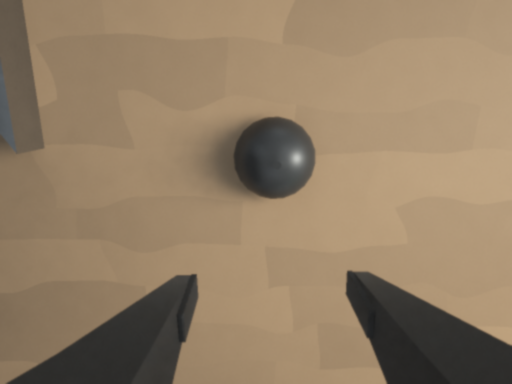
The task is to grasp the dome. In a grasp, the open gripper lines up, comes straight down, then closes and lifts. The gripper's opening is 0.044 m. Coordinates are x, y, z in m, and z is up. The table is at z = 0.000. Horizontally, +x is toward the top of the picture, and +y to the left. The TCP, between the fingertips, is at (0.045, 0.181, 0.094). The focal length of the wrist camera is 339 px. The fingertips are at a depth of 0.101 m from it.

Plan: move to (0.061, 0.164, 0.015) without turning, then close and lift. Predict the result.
A finger hits the dome on the way in.

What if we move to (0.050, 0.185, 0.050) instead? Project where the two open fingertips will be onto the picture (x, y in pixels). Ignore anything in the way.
(205, 220) and (310, 218)

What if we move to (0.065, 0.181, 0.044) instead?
(214, 181) and (318, 179)

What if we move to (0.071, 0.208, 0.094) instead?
(97, 200) and (255, 196)

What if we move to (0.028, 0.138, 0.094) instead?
(340, 333) and (481, 330)
